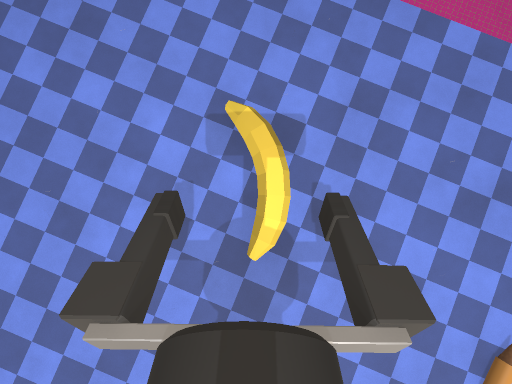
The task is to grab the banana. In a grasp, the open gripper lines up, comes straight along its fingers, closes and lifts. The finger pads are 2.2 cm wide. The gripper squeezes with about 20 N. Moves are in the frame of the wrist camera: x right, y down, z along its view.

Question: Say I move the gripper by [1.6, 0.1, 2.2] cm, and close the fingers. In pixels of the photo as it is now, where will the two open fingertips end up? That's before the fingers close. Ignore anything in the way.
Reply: [212, 203] and [333, 204]

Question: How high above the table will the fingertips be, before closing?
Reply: 1.3 cm

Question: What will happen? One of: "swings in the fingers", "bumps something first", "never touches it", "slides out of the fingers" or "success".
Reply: success

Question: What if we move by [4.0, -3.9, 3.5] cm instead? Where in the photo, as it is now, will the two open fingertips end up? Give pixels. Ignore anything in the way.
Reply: [244, 155] and [356, 157]

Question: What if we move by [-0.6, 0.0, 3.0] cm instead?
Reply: [187, 201] and [303, 203]

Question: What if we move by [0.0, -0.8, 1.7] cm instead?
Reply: [189, 192] and [315, 193]

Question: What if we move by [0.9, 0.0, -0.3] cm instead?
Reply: [193, 203] and [336, 205]

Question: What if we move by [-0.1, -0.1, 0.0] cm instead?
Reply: [180, 201] and [319, 203]

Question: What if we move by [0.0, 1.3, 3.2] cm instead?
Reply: [195, 217] and [309, 218]
